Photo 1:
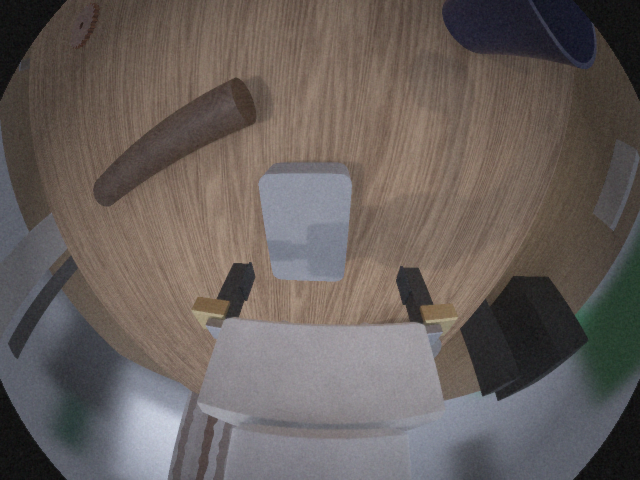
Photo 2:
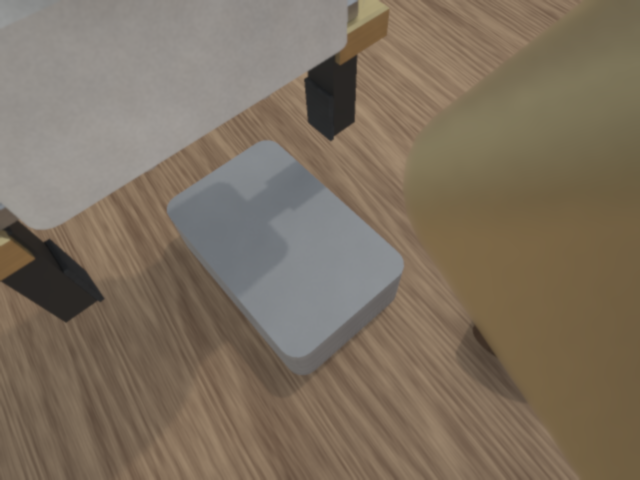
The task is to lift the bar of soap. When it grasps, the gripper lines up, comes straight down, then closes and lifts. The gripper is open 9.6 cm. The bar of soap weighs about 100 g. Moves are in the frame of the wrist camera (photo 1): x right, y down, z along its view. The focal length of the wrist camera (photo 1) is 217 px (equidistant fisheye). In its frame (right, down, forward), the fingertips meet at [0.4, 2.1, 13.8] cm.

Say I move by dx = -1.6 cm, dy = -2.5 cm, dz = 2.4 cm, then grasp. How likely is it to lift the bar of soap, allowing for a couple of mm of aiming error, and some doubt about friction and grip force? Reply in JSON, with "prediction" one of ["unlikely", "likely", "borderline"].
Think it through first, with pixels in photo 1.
Open fingertips: [243, 233] and [367, 236]
Their height above the table: 1.3 cm
Way in: clear.
The fingers overlap it by 1.3 cm from their tips.
Width at the pads: 5.6 cm
Once gripped, the pads press on it head-on.
Weight: about 100 g
Center of mass: [307, 225], 0.8 cm horizontally from the middle of where it's gripped
The pads can hold that.
Answer: {"prediction": "likely"}
